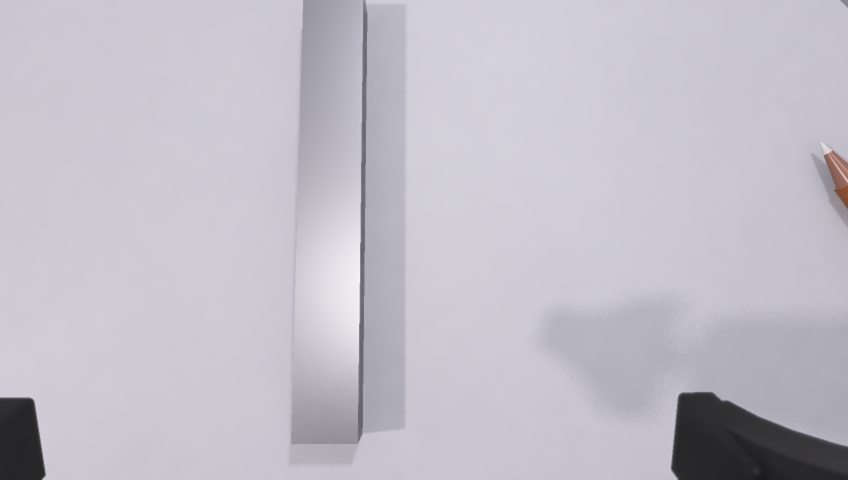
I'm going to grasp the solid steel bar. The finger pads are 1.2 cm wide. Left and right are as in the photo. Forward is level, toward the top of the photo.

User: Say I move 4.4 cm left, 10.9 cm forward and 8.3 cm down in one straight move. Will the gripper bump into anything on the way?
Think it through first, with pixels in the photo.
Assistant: Path of the gripper's tip: (359, 434) to (257, 53)
Height above the table: 13.5 cm to 5.2 cm
Nothing is in the way.
Answer: No

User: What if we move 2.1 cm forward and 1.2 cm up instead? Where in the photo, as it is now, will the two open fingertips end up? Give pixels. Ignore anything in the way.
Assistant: (6, 312) and (697, 308)

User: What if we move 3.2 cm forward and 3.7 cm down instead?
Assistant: (149, 271) and (600, 269)
